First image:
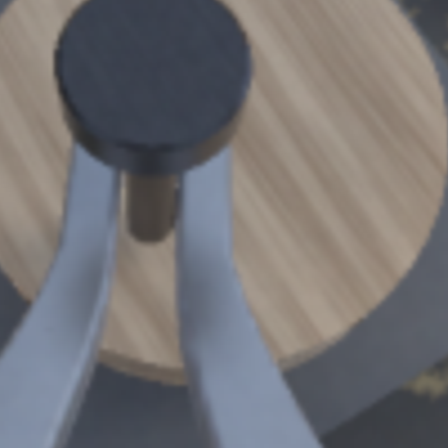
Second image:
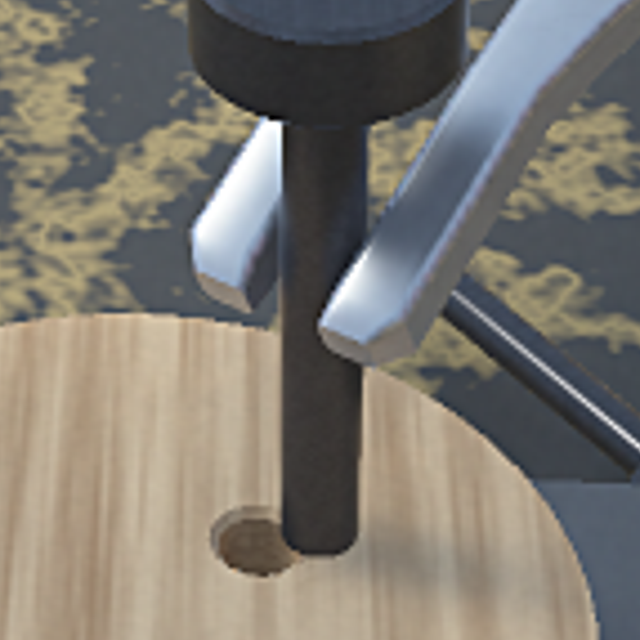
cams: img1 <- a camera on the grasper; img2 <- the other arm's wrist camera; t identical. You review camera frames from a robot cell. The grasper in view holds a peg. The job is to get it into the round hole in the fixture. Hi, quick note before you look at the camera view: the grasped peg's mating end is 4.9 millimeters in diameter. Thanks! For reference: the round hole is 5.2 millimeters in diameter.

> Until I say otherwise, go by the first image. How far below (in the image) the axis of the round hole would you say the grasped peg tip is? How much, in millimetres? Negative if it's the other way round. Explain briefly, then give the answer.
Lower end at (149,224), round hole at (177,208)
Gap along the axis ≈ 0.6 mm
Pushed straight in, it lands at (149,226)
Its miss has a component of 18.0 px down in the image
Scale that way ≈ 8.52 px/mm
Offset = 18.0 / 8.52 = 2.1 mm
=> 2.1

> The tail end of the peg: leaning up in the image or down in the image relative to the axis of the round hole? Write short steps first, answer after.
Lower end at (149,224)
30 mm back along its center line: (151,130)
If it were straight, that would be at (143,151)
The difference has a component of 21.6 px up in the image
At about 10.7 px/mm, that's 21.6 / 10.7 = 2.0 mm
Its tail end leans asin(2.0 / 30) = 4° that way, so its lower end points down in the image
=> Up

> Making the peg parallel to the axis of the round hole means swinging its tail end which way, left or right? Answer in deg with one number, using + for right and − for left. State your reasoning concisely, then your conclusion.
Lower end at (149,224)
30 mm back along its center line: (151,130)
If it were straight, that would be at (143,151)
The difference has a component of 7.4 px right
At about 11.62 px/mm, that's 7.4 / 11.62 = 0.6 mm
Its tail end leans asin(0.6 / 30) = 1° that way, so its lower end points left
=> -1
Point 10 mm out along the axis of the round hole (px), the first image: (178,187)
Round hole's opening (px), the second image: (259,540)
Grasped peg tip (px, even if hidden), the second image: (319,533)
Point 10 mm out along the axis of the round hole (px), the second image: (268,422)
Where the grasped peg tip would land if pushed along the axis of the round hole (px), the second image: (318,540)

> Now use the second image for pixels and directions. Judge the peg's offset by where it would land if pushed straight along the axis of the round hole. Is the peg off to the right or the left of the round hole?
It's off to the right.
